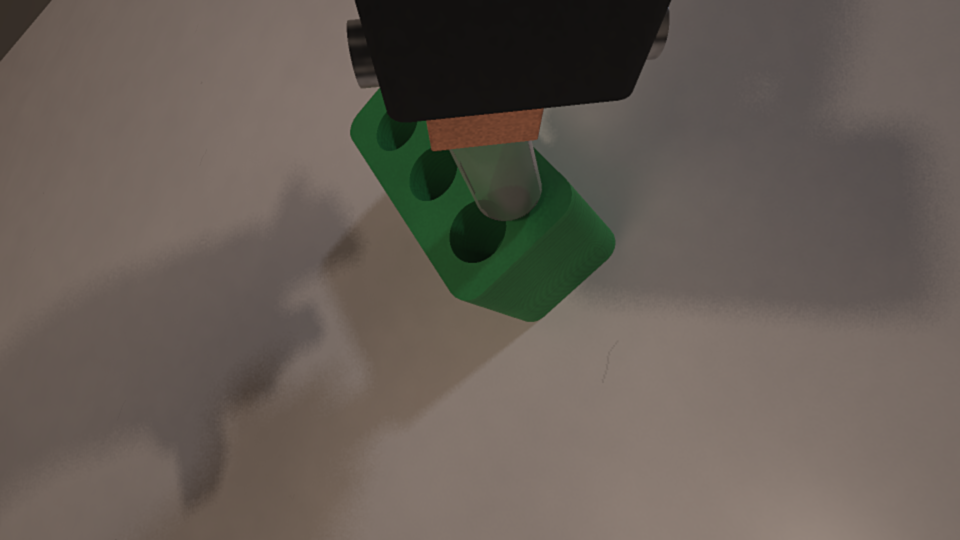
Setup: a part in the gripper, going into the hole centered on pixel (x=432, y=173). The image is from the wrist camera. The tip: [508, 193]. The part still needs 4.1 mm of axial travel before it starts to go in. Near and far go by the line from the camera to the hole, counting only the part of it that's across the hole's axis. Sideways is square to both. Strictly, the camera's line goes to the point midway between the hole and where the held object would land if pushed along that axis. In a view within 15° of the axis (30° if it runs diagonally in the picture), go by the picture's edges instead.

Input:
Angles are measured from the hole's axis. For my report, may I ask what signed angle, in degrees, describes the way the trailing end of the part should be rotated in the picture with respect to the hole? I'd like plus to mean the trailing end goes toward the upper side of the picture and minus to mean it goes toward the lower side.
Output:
-16°
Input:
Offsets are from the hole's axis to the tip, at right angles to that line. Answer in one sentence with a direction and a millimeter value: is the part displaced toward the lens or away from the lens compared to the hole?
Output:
It is displaced 27.4 mm toward the lens.
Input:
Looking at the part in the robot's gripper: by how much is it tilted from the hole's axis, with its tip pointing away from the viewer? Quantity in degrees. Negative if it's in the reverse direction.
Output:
+8
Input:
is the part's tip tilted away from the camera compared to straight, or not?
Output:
yes
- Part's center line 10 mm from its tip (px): [499, 167]
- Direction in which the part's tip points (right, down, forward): [0.24, 0.39, 0.89]
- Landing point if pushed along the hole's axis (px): [516, 200]
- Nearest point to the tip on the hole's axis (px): [423, 166]
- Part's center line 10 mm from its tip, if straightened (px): [485, 174]
